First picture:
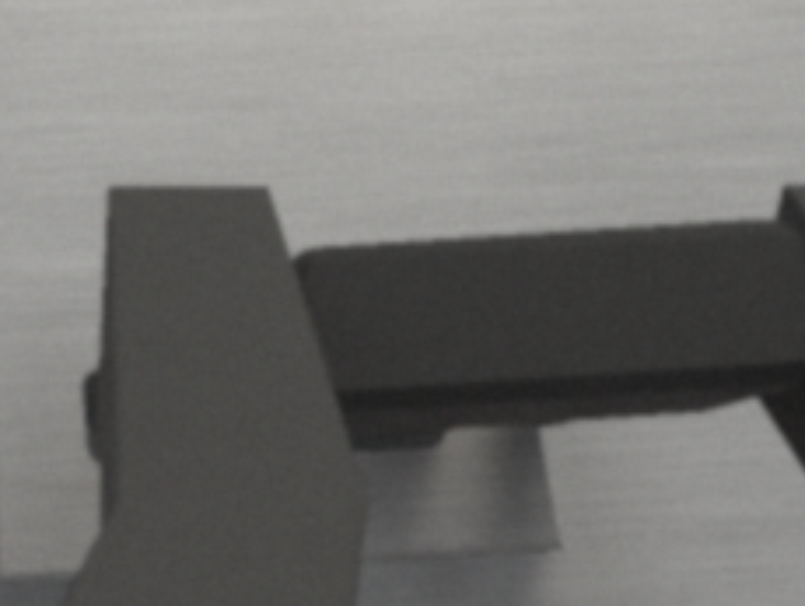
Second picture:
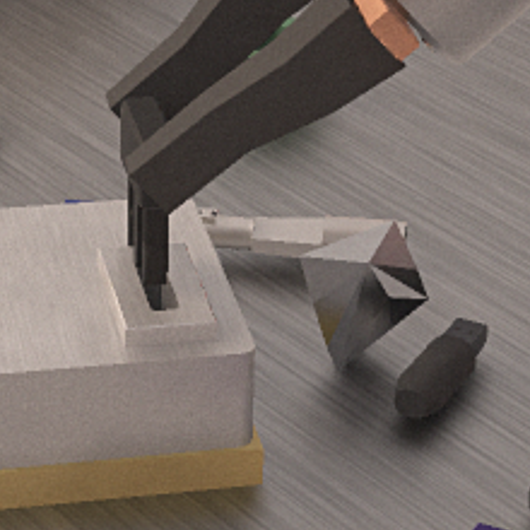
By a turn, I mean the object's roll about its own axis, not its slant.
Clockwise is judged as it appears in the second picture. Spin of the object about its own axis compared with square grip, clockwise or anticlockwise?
Anticlockwise
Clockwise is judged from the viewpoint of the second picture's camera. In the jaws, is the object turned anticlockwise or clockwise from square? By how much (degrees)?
Anticlockwise, 3.1°
